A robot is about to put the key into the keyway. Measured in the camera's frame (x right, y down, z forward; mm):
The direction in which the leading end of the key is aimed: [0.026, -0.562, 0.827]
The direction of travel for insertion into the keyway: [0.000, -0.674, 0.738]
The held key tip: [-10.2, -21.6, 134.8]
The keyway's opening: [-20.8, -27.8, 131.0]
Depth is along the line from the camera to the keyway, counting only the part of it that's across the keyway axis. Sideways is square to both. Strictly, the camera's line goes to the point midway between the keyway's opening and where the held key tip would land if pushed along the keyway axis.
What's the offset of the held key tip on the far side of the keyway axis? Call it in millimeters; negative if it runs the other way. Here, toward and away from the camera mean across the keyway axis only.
4.8

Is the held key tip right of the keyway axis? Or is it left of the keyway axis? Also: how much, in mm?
11.9 mm right

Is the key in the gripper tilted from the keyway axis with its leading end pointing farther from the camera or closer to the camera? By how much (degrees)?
8 deg farther

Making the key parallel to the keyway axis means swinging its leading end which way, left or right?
Left
